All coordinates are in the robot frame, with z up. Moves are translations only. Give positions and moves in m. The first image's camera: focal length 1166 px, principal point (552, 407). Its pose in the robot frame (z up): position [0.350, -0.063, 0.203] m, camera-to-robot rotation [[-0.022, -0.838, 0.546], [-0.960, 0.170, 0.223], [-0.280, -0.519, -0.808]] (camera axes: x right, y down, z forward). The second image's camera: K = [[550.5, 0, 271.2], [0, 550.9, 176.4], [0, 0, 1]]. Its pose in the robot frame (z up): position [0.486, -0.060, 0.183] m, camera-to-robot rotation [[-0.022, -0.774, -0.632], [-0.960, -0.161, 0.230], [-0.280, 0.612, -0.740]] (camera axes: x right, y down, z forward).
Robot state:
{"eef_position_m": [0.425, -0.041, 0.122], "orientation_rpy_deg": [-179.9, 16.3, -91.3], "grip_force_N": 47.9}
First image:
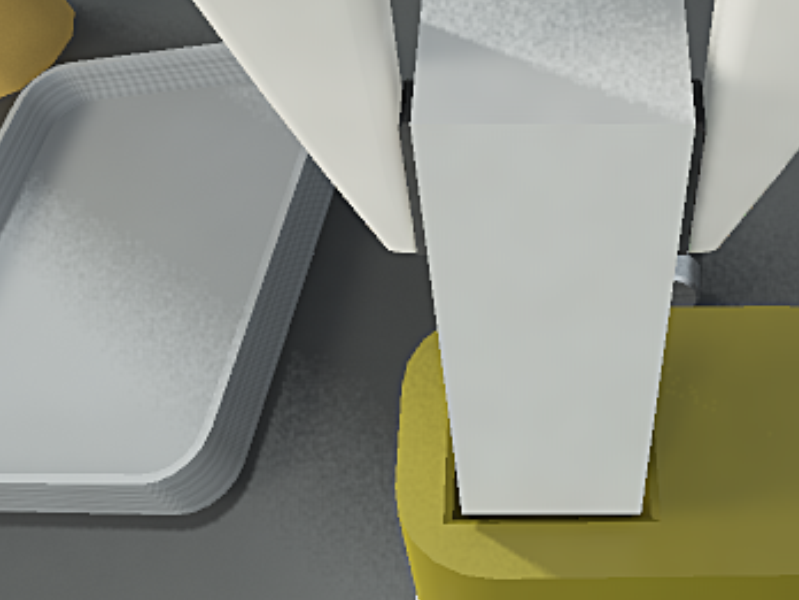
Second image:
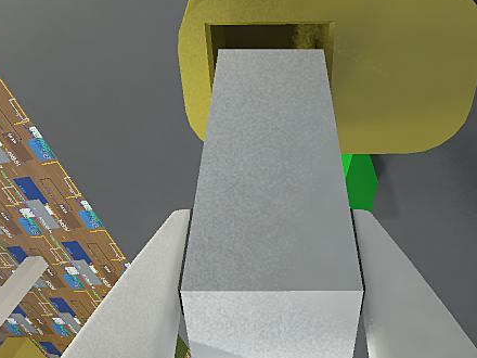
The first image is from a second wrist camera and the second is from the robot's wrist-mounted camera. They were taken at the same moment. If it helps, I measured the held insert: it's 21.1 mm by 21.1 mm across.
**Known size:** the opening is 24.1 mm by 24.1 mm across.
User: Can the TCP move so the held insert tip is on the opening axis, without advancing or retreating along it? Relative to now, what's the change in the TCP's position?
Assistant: [0.002, 0.000, 0.000]
